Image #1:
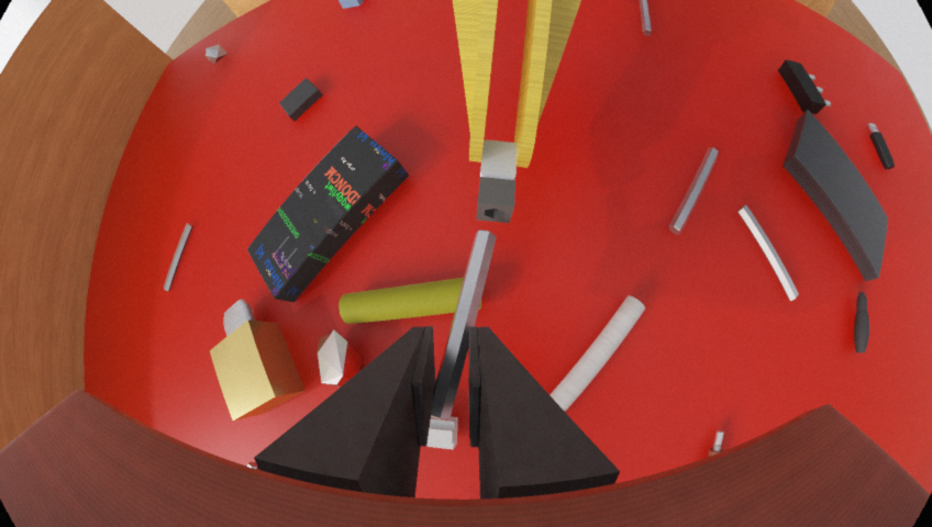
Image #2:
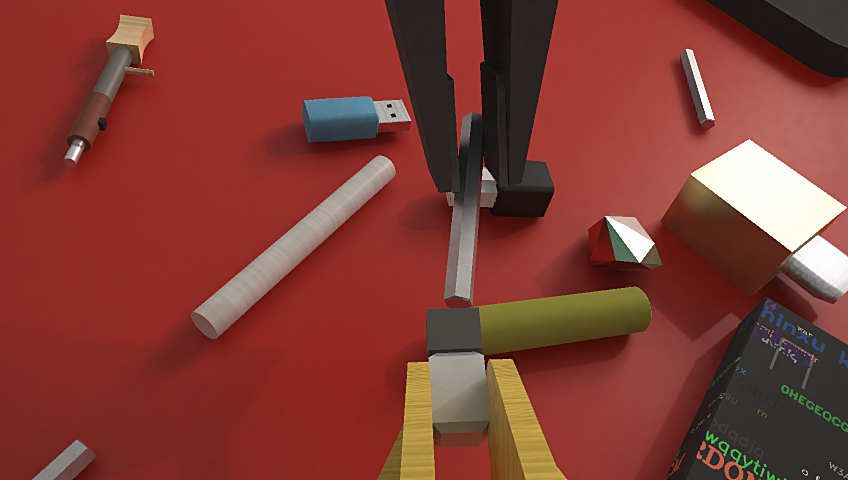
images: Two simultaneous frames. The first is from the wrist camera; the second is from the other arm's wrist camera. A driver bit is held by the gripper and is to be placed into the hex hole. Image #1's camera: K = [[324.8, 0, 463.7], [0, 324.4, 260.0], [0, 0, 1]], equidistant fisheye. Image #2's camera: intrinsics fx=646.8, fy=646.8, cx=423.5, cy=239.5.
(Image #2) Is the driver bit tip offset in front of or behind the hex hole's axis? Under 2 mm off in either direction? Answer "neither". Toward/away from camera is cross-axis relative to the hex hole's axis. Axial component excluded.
behind
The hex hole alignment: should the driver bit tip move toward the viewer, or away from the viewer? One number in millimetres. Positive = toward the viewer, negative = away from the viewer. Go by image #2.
+3.0
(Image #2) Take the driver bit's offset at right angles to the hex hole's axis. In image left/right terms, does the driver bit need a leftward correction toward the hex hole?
Yes
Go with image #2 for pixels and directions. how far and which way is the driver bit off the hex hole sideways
1.6 mm right
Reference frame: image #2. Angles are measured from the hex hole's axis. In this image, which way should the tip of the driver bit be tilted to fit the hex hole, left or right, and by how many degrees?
Right, 9 degrees
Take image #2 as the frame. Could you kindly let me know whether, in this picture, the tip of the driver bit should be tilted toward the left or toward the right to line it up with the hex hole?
The tip should be tilted toward the right.
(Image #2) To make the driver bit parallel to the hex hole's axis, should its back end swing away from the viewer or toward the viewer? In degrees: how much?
1 deg away
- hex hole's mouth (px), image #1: [494, 213]
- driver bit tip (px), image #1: [486, 234]
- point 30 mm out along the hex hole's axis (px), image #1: [486, 316]
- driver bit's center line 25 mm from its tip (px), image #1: [464, 316]
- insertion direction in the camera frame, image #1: [0.10, -0.95, 0.31]
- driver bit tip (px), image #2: [457, 304]
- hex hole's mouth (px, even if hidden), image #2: [451, 321]
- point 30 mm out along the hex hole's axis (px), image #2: [442, 204]
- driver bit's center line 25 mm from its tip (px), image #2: [466, 208]
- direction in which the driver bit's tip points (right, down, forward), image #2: [-0.11, 0.83, -0.54]
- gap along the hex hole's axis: 5.5 mm
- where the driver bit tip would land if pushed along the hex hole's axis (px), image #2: [459, 327]
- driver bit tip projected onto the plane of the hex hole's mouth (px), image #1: [487, 217]
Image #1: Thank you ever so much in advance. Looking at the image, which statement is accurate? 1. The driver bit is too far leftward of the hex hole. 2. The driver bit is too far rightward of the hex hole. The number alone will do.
1
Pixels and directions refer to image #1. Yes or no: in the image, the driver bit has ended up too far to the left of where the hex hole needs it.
Yes
